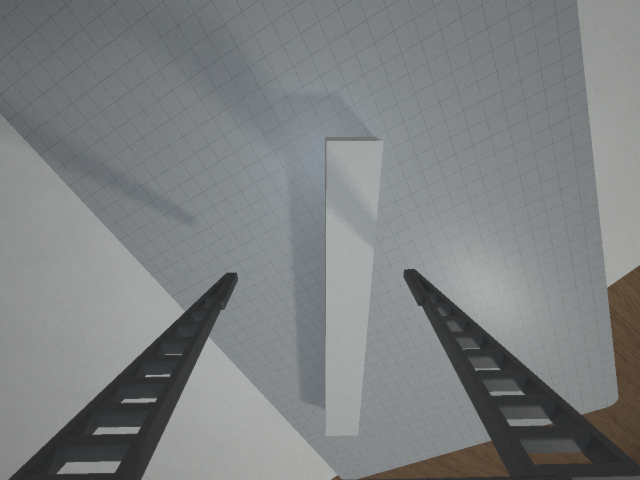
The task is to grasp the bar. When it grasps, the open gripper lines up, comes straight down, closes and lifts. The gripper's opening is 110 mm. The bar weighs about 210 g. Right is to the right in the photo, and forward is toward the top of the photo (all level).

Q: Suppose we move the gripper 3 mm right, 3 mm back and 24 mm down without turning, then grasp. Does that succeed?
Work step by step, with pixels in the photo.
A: Open fingertips: [251, 262] and [398, 259]
Their height above the table: 9 mm
Way in: clear.
The fingers overlap it by 18 mm from their tips.
Width at the pads: 31 mm
Once gripped, the pads press on it head-on.
Weight: about 210 g
Center of mass: [344, 316], 49 mm horizontally from the middle of where it's gripped
The pads can hold that.
Answer: Yes
